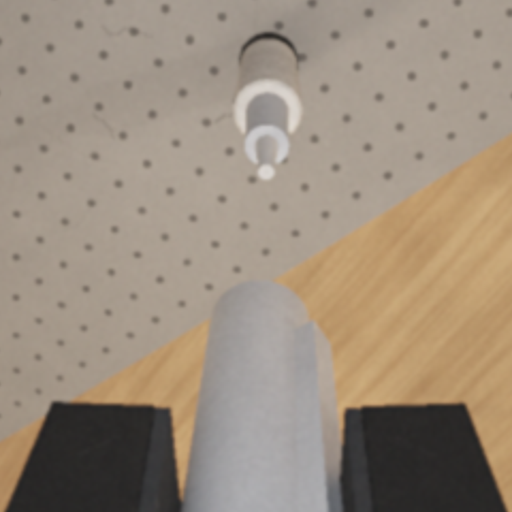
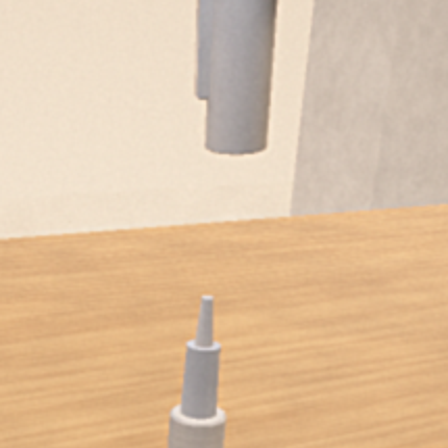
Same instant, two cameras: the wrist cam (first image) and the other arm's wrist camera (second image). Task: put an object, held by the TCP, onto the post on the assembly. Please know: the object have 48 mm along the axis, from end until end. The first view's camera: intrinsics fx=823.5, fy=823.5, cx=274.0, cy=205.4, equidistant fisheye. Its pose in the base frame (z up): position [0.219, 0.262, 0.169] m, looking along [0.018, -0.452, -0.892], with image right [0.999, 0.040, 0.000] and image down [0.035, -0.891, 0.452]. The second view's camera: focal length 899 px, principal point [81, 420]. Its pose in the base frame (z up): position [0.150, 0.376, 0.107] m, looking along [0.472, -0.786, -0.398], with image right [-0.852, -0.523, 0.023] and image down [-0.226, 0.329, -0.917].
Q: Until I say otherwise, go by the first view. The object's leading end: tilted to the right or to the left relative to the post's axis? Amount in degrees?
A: Right, 1°
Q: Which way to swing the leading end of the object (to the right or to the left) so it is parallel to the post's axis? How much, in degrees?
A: Left, 1°
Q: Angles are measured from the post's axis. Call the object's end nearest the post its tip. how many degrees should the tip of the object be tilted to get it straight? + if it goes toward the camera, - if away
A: +6°
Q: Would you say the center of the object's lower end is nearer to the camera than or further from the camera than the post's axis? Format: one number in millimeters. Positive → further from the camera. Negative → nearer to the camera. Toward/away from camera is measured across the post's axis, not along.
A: 7
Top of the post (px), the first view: [266, 172]
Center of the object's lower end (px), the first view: [259, 323]
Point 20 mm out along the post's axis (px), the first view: [264, 237]
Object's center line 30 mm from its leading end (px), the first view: [252, 479]
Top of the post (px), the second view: [207, 297]
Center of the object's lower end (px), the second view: [235, 148]
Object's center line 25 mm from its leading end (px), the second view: [243, 8]
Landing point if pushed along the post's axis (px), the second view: [223, 289]
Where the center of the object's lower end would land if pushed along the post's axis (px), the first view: [262, 215]
